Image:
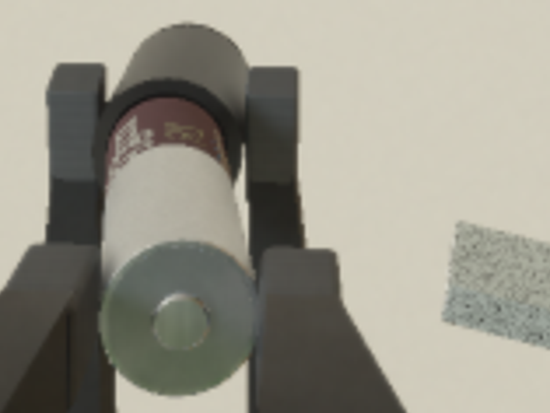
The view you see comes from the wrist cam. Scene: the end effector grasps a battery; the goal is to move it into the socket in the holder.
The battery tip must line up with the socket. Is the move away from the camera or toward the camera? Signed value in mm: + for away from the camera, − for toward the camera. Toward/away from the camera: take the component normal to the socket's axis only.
2
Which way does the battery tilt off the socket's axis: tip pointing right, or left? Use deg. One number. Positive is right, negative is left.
-6
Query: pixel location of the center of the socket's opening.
(167, 152)
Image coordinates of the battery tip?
(166, 154)
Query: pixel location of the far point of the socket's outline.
(149, 209)
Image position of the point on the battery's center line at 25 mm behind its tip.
(170, 204)
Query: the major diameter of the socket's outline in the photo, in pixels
122
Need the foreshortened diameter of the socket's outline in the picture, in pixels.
118
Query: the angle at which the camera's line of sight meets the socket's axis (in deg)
17
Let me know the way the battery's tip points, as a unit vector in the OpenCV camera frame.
[-0.12, -0.07, 0.99]
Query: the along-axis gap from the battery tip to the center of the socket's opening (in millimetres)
7
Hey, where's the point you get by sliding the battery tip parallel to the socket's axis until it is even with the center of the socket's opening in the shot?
(169, 141)
